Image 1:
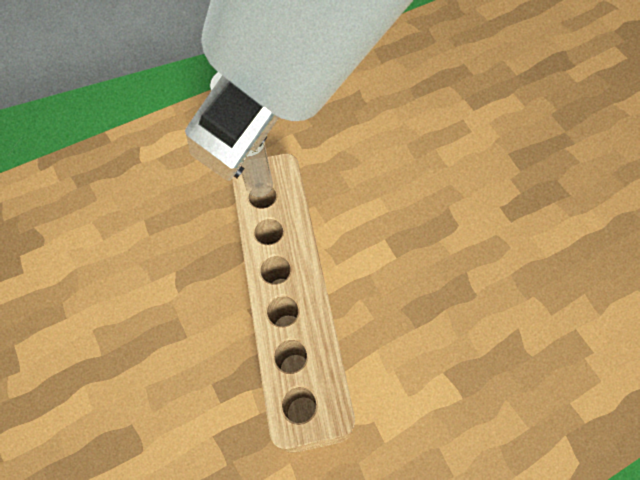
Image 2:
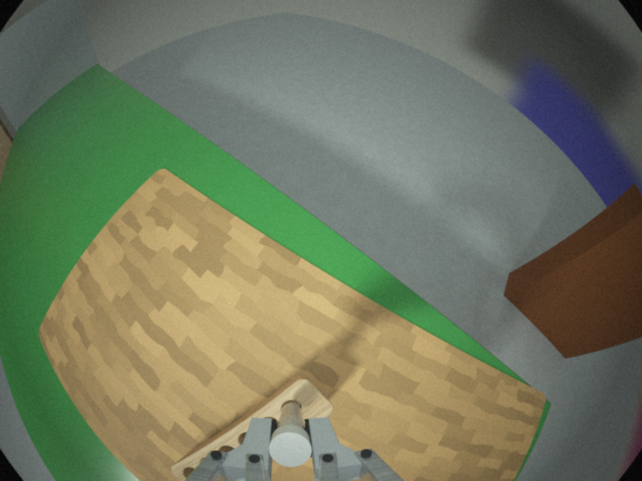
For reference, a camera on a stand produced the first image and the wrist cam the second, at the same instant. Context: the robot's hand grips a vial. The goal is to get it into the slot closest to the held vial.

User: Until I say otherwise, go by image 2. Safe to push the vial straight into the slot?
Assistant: Yes. It's lined up and straight, so push it straight in.
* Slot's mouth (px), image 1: (262,195)
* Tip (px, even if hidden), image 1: (259,185)
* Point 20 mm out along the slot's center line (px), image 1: (256,173)
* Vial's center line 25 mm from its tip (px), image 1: (251,155)
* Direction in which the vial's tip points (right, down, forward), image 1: [0.02, 0.44, 0.90]
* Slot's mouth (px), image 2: (291,409)
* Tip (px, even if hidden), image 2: (291,412)
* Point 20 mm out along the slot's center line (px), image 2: (291,416)
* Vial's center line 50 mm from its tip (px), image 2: (290,435)
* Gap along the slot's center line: 8.9 mm
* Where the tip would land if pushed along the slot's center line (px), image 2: (291,409)
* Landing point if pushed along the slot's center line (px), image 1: (261,195)
